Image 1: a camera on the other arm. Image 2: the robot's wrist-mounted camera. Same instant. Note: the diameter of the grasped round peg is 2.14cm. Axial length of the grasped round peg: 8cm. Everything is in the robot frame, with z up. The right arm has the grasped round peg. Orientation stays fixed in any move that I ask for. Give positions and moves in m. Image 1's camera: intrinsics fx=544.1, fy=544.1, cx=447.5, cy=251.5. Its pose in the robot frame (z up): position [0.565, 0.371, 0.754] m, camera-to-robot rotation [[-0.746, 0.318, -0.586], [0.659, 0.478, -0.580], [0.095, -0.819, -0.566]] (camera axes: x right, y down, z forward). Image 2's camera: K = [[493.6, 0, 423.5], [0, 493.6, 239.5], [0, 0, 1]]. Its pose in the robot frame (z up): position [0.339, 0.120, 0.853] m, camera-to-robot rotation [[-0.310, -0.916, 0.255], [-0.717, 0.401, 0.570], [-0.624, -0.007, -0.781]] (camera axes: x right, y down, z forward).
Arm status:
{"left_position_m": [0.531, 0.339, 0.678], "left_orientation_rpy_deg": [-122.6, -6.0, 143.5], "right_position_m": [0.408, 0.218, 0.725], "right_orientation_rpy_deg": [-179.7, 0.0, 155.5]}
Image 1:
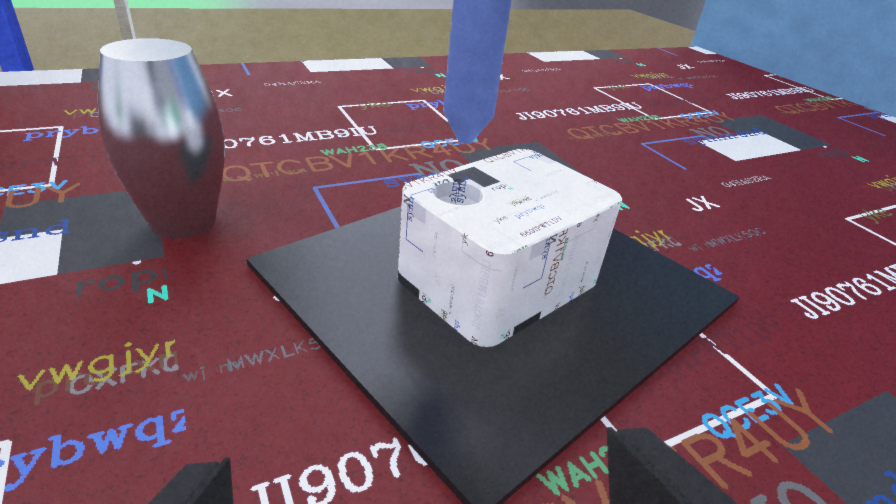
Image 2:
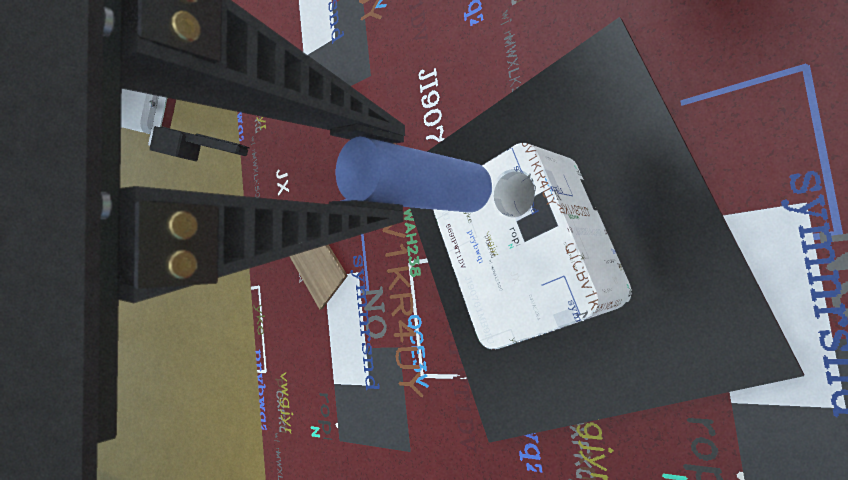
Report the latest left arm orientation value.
[-122.6, -6.0, 143.5]
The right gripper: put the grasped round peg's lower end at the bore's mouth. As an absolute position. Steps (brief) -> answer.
Now at [0.408, 0.218, 0.725]
Move by [0.000, 0.000, -0.024]
x: 0.408 + 0.000 = 0.408
y: 0.218 + 0.000 = 0.218
z: 0.725 - 0.024 = 0.701
Final answer: [0.408, 0.218, 0.701]
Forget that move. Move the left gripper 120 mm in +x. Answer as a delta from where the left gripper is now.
[0.120, 0.000, 0.000]
